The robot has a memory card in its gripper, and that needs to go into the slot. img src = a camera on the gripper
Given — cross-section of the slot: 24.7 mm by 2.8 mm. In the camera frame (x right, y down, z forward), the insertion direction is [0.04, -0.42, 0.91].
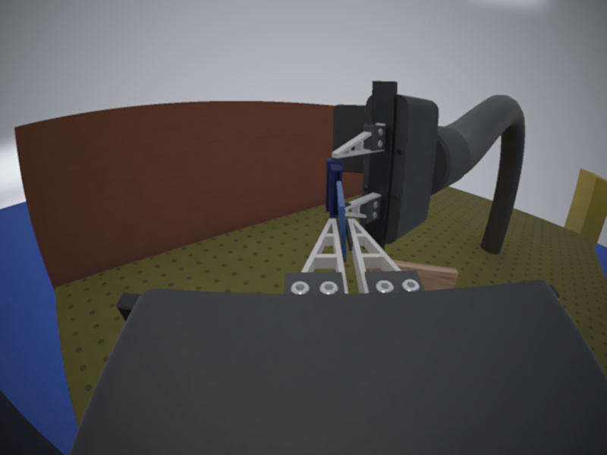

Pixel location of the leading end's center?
(340, 205)
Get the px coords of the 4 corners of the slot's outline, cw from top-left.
(334, 172), (339, 172), (338, 215), (332, 215)
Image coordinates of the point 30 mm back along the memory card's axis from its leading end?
(342, 233)
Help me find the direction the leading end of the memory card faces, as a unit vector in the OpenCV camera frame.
[0.09, -0.44, 0.90]
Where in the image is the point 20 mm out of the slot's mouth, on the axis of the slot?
(339, 207)
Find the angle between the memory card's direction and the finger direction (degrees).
8°
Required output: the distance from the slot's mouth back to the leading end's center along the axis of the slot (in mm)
17.9 mm
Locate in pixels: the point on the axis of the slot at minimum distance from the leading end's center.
(339, 206)
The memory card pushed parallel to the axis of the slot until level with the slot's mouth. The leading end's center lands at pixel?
(337, 193)
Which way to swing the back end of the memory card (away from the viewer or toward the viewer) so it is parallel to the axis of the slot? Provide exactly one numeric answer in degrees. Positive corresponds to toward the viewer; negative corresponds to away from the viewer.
0
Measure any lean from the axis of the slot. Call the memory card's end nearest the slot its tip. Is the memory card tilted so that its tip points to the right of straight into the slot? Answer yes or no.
yes
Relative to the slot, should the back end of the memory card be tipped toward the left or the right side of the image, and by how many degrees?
Toward the right side, 3 degrees
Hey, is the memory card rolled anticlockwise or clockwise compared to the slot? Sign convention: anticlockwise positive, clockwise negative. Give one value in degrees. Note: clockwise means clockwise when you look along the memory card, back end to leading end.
5
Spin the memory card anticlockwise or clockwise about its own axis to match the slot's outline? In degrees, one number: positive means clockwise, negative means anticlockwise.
5
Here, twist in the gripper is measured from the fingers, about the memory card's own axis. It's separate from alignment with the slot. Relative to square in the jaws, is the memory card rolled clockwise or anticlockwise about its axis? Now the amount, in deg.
anticlockwise, 5°
